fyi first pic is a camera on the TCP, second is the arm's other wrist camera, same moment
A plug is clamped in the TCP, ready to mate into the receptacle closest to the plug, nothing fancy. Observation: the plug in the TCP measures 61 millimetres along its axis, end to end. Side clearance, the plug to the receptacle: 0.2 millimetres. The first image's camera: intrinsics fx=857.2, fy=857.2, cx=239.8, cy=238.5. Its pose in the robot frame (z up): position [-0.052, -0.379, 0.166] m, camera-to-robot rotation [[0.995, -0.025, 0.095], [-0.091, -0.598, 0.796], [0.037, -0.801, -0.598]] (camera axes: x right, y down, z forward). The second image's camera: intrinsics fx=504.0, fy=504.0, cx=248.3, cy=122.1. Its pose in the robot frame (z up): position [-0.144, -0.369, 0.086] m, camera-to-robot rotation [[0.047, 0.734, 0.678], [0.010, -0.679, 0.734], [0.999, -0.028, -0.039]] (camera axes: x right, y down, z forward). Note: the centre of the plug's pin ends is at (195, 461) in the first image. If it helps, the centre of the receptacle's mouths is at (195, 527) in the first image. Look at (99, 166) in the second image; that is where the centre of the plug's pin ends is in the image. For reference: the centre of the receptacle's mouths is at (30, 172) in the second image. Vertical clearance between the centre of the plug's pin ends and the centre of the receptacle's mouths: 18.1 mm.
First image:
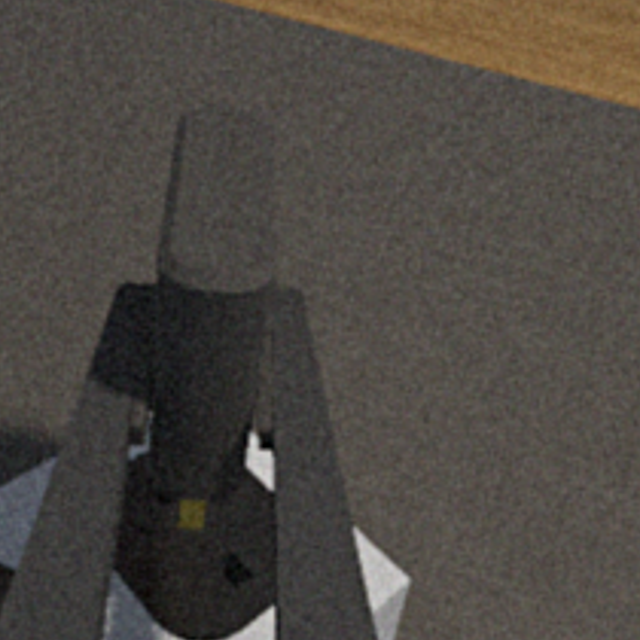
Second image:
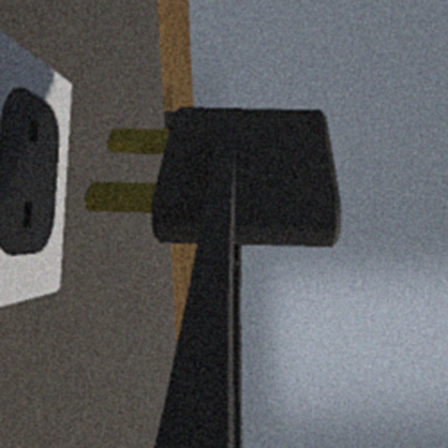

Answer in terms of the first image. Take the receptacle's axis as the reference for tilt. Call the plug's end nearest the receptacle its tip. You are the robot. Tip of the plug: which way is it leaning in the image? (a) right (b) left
b
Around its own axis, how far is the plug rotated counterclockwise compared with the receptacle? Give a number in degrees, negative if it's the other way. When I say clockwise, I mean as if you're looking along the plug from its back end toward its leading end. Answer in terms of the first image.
-41
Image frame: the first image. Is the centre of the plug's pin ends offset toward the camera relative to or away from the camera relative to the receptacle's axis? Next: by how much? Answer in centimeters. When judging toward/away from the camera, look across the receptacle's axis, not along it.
away, 0.1 cm
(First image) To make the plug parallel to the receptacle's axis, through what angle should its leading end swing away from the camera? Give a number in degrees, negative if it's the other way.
-1
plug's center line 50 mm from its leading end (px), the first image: (216, 240)
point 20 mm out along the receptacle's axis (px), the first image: (196, 459)
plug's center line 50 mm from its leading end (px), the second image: (289, 171)
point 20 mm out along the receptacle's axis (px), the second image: (105, 170)
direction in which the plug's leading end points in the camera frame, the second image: [-1.00, -0.02, 0.01]
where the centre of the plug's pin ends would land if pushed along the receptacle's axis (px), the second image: (32, 168)
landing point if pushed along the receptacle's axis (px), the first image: (194, 522)
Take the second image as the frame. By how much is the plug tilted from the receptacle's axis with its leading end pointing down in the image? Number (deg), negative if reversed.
-3
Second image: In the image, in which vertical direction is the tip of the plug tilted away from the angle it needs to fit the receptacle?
Up
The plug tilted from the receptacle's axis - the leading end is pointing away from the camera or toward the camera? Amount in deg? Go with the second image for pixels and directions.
toward, 2 degrees
